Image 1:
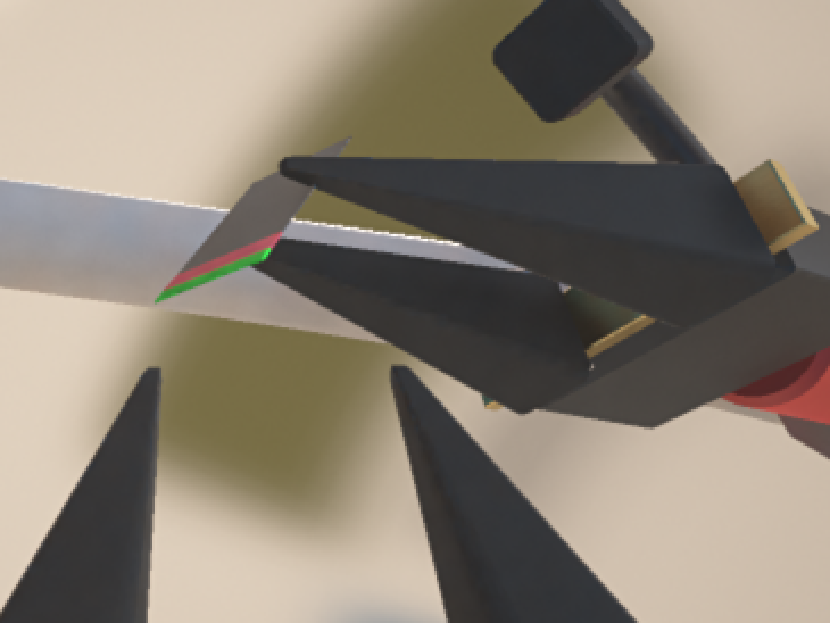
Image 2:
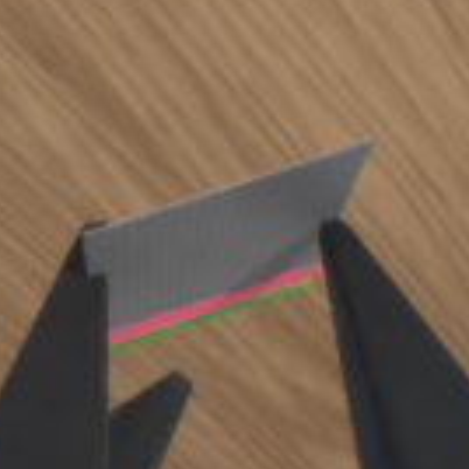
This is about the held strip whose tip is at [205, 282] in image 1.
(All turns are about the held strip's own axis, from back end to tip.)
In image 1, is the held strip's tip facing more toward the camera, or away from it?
toward

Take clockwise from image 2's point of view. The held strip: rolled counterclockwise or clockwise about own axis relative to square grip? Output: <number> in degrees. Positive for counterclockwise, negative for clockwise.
18

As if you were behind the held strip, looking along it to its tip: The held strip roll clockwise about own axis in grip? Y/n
no
